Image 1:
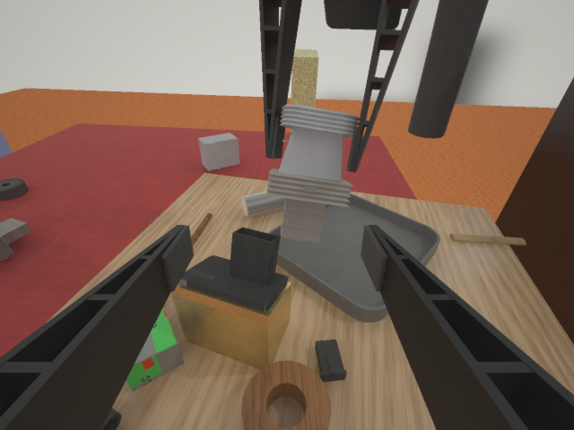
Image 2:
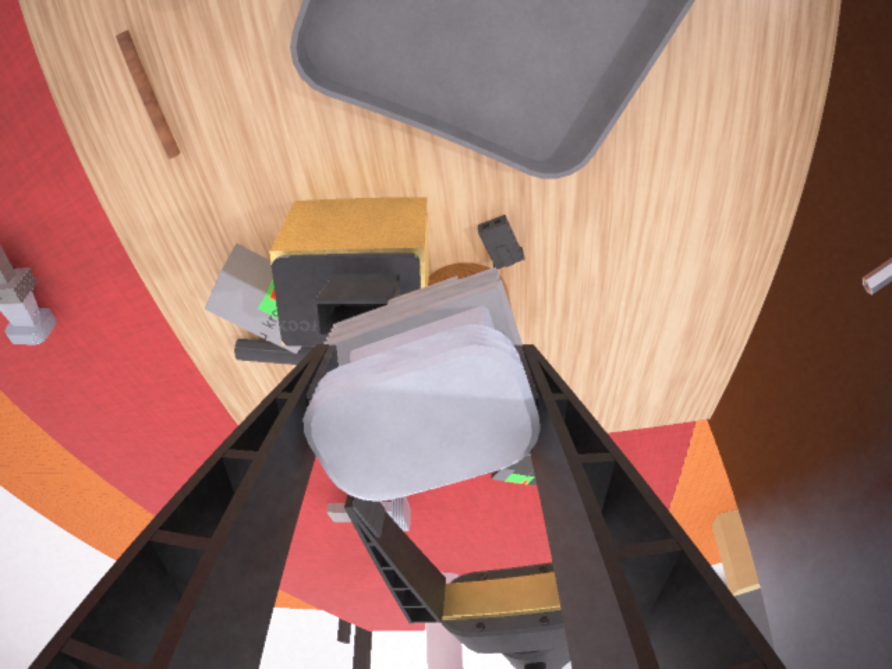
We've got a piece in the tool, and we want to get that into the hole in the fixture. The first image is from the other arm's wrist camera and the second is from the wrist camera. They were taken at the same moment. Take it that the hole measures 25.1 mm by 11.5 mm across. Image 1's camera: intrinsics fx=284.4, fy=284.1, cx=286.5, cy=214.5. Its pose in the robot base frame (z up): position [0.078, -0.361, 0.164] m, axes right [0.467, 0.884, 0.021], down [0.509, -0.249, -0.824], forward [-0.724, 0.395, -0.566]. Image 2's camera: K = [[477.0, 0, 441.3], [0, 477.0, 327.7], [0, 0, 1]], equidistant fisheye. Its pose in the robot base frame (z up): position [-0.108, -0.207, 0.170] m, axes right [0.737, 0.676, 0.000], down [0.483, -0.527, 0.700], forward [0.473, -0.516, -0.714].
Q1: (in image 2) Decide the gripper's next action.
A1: Turn the piece 20 degrees clockwise, as seen from its rear end. Shift the piece 22.9 mm to the left and 14.1 mm further from the camera. Then push it straight in.
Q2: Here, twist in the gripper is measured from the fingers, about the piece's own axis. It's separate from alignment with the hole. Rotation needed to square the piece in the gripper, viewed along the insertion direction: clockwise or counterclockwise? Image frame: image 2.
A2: Clockwise
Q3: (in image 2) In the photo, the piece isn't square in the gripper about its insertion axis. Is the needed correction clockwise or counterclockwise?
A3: Clockwise
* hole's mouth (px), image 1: x=256, y=234
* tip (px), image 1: x=299, y=238
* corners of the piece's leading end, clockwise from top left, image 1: x=281, y=233, x=315, y=238, x=317, y=243, x=281, y=238
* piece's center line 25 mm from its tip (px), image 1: x=305, y=199
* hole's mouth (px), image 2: x=353, y=319
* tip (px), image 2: x=428, y=301
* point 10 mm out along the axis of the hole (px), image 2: x=348, y=331
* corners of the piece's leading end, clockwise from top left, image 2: x=391, y=299, x=455, y=276, x=465, y=303, x=402, y=324
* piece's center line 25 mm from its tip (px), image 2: x=426, y=330
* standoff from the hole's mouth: 1.5 mm
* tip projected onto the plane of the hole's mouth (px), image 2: x=428, y=299
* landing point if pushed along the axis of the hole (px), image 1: x=298, y=240
